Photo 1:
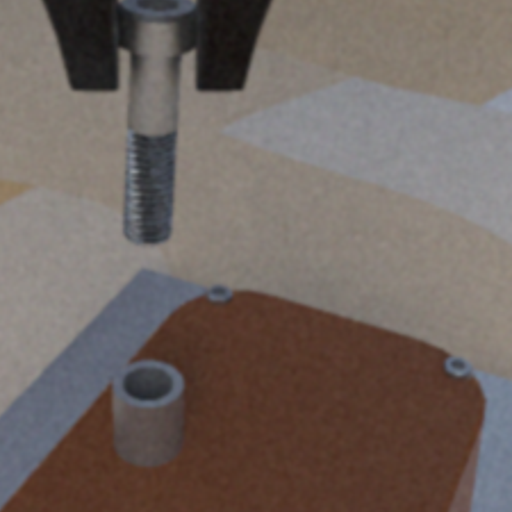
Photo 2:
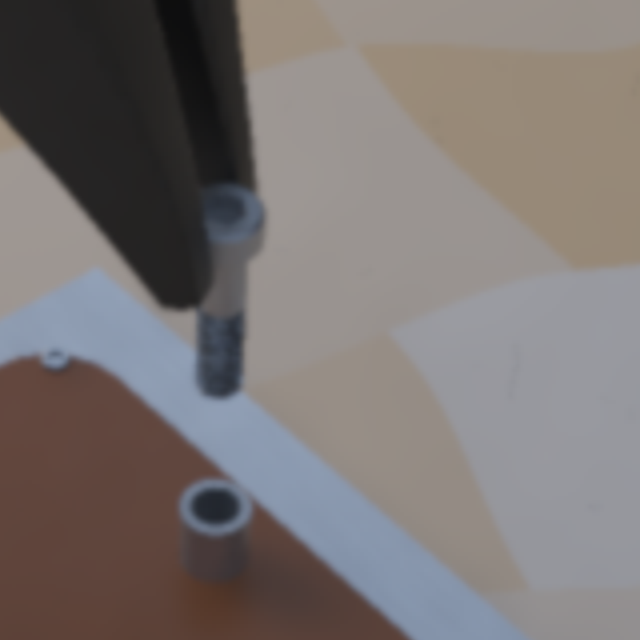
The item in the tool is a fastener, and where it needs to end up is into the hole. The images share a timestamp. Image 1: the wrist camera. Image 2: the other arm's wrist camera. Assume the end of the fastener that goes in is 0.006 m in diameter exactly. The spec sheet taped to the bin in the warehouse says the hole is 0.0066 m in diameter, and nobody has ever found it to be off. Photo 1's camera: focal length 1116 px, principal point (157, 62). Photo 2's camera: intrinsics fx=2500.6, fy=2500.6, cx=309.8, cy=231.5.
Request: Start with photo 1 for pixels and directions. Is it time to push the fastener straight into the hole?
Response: No. Tilt the fastener's tail end 2.6° left, pivoting on its leading end. Then push it straight in.
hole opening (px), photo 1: (148, 383)
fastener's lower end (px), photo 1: (147, 234)
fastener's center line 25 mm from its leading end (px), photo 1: (156, 40)
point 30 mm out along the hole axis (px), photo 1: (147, 178)
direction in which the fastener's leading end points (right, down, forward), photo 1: [-0.04, 0.93, 0.38]
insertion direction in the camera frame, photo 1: [0.00, 0.92, 0.40]
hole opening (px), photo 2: (215, 506)
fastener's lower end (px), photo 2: (218, 382)
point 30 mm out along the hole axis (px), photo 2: (220, 337)
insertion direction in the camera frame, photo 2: [-0.04, 0.74, 0.67]
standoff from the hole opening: 22.3 mm
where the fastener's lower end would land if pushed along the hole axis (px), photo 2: (215, 506)
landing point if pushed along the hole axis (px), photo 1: (147, 383)
